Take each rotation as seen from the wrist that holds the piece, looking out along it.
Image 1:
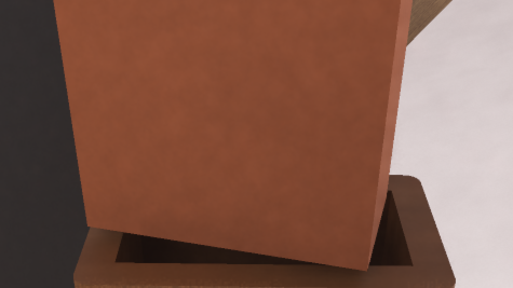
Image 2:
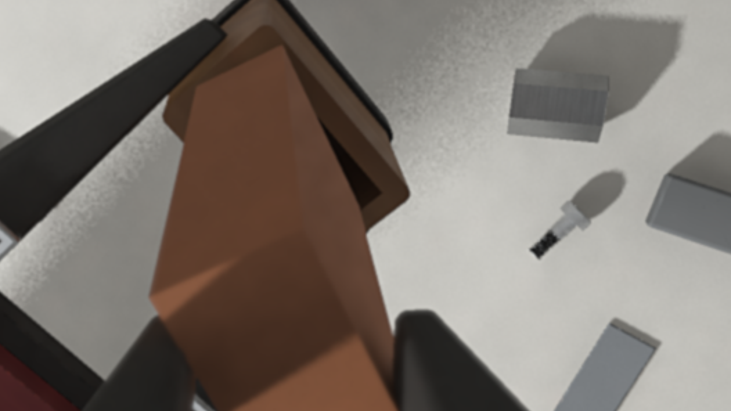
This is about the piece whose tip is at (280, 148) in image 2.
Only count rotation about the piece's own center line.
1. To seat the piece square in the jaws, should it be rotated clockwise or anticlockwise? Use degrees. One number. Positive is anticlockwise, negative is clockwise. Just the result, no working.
-25
